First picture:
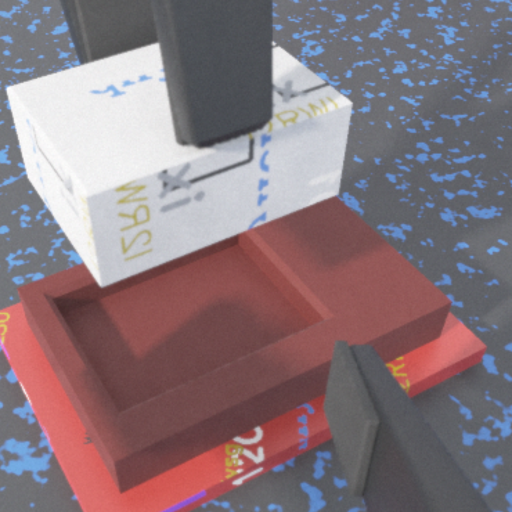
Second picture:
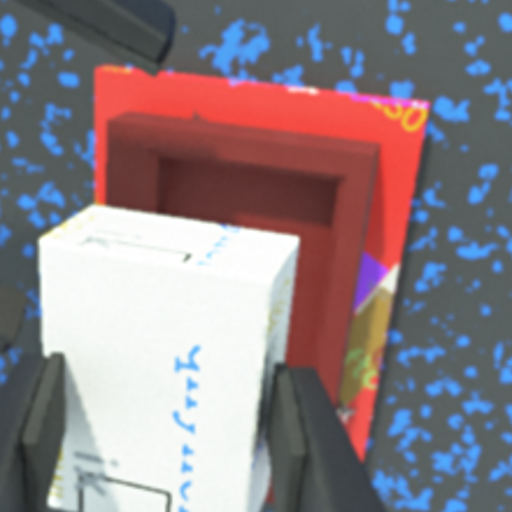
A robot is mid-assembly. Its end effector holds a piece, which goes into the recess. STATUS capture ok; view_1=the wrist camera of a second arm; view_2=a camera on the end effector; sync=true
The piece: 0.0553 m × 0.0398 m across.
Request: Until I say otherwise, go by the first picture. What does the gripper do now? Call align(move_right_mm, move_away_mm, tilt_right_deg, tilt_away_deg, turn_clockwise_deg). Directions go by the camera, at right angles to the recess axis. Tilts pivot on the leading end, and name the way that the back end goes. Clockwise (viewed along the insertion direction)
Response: align(-0.1, 0.0, 0, 0, 0)

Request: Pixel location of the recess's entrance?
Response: (185, 304)

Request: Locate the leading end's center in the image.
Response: (180, 187)

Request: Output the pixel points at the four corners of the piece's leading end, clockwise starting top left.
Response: (32, 180), (240, 110), (333, 195), (103, 286)

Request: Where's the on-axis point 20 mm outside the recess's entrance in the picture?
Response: (182, 246)

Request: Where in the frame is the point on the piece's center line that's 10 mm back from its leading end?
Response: (178, 148)

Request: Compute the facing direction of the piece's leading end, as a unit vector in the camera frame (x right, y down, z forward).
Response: [0.03, 0.65, 0.76]

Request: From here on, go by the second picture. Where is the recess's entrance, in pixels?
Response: (234, 289)

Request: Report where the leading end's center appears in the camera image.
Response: (185, 354)

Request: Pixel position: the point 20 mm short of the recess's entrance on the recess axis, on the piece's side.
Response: (210, 321)

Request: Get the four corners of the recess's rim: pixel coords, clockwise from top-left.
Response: (155, 157), (337, 183), (305, 410), (148, 378)

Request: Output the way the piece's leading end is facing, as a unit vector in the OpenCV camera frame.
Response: [0.29, -0.43, 0.85]

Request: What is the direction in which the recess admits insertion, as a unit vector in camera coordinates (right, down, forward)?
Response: [0.29, -0.43, 0.85]

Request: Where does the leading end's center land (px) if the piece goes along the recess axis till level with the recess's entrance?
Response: (233, 290)

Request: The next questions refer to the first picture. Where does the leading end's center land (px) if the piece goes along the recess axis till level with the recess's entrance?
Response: (186, 304)
